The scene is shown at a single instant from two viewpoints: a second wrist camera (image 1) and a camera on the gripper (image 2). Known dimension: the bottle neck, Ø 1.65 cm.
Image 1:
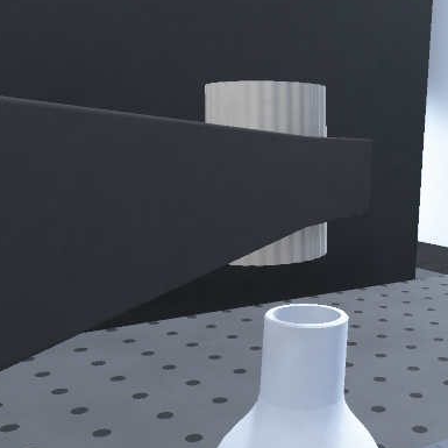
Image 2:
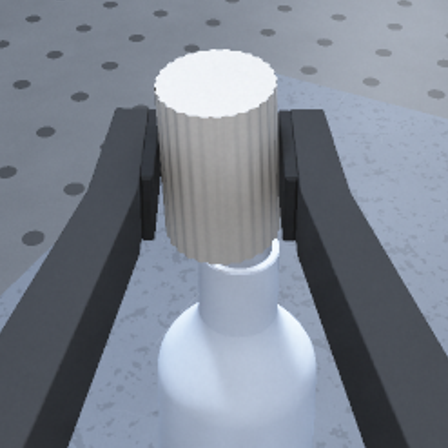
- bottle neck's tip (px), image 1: (307, 314)
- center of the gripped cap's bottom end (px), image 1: (268, 253)
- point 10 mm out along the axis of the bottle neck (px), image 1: (310, 264)
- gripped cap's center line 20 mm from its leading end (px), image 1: (267, 146)
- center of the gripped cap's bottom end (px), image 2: (223, 222)
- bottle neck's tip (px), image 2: (238, 245)
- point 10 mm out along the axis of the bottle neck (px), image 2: (239, 203)
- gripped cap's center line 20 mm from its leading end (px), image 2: (218, 134)
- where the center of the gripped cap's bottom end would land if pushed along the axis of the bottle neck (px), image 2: (222, 278)
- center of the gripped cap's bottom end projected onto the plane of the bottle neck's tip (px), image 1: (264, 322)
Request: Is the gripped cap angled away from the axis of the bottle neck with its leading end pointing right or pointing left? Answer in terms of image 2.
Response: right
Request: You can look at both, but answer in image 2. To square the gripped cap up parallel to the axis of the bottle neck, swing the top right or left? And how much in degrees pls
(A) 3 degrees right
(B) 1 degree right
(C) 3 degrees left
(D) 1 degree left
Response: A
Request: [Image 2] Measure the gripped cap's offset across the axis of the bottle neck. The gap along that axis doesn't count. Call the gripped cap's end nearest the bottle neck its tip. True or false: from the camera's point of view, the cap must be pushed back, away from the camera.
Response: True
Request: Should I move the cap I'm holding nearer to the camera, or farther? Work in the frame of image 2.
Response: I should move it farther.
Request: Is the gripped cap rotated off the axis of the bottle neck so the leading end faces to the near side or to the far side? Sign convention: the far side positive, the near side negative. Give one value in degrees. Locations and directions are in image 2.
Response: 3
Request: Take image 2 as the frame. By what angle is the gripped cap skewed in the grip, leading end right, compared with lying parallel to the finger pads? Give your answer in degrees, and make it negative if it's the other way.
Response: 3
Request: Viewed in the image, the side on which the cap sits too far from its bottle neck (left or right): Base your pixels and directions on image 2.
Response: Left
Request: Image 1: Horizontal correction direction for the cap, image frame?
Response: right
